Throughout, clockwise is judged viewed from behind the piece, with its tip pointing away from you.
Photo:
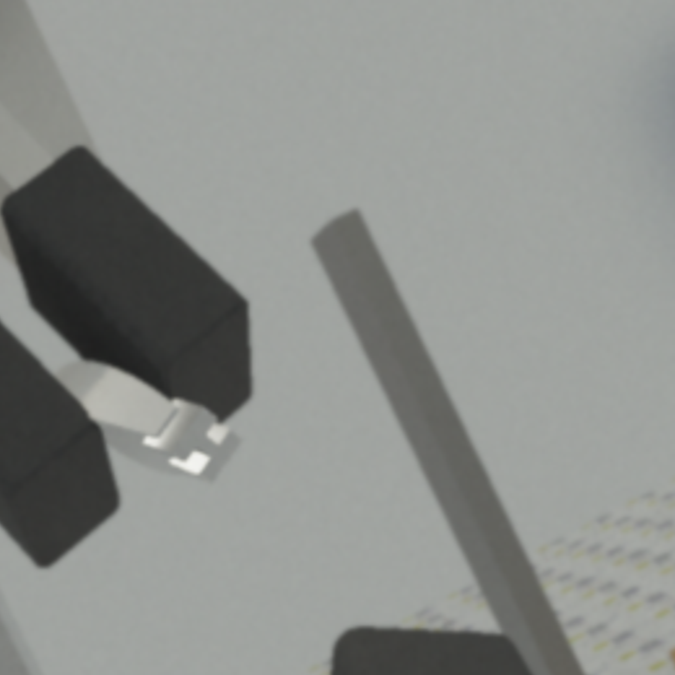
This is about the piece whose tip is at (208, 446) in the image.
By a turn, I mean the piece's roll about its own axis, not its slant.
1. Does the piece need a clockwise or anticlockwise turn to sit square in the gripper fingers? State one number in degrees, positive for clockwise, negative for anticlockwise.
-16

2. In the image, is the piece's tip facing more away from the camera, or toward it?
toward
